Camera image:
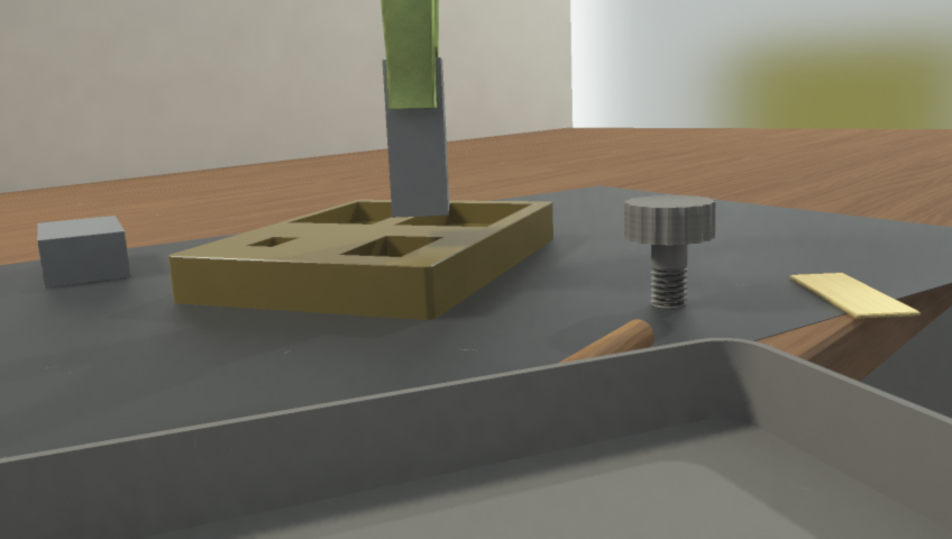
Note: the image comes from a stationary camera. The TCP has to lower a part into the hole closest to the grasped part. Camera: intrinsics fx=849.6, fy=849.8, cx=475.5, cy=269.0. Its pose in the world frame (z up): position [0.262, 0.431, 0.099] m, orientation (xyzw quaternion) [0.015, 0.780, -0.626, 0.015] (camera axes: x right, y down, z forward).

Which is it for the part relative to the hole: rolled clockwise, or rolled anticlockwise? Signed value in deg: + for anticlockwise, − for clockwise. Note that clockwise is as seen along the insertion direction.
22
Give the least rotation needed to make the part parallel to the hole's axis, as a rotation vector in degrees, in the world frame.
[0, 0, 0]
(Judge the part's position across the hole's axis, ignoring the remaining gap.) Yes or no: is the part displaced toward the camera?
No
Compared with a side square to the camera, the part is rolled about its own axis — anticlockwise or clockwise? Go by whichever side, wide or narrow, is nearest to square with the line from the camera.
clockwise
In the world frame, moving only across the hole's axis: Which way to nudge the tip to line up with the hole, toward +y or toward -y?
+y
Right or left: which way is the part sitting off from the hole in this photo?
right
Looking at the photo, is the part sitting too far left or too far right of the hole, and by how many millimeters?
Too far right, 15.3 mm
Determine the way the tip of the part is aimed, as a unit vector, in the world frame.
[0.00, 0.00, -1.00]
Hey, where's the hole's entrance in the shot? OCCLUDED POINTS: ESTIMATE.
[393, 245]
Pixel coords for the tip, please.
[422, 209]
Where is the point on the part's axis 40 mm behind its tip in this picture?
[417, 127]
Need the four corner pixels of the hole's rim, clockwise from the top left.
[337, 254], [386, 235], [444, 237], [400, 257]
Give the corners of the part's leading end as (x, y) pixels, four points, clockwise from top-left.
[398, 204], [449, 202], [448, 215], [392, 217]
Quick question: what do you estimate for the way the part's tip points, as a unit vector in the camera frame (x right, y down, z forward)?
[0.04, 0.98, 0.22]
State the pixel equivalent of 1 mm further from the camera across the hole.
0.4
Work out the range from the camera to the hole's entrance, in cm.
41.3 cm
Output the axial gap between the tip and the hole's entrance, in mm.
15.2 mm
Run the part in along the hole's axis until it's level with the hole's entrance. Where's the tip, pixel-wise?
[424, 239]
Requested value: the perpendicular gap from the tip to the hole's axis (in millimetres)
18.7 mm
